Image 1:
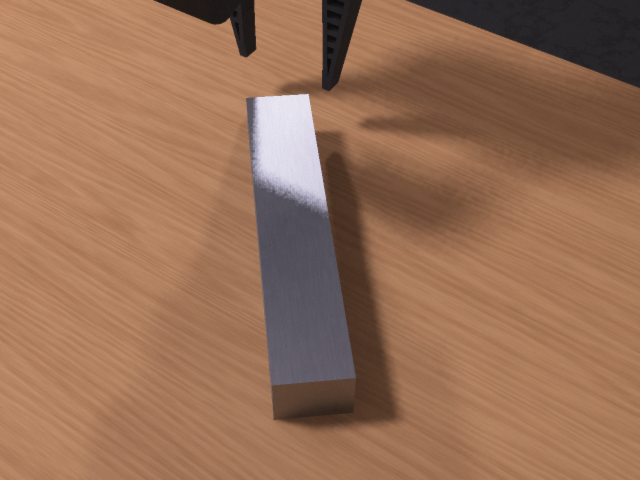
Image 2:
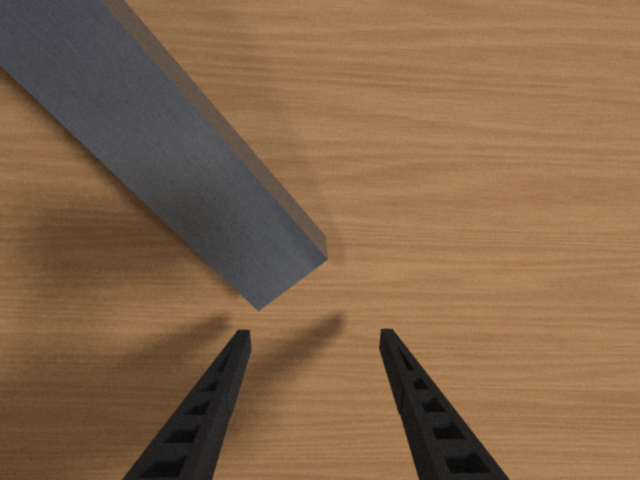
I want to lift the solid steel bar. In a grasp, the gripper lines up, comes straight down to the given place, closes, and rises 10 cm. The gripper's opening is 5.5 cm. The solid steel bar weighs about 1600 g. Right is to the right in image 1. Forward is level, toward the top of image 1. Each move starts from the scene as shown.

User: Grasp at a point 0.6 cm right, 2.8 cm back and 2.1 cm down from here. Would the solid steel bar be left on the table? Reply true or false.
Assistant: true

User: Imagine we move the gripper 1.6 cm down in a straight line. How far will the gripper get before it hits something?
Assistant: All the way
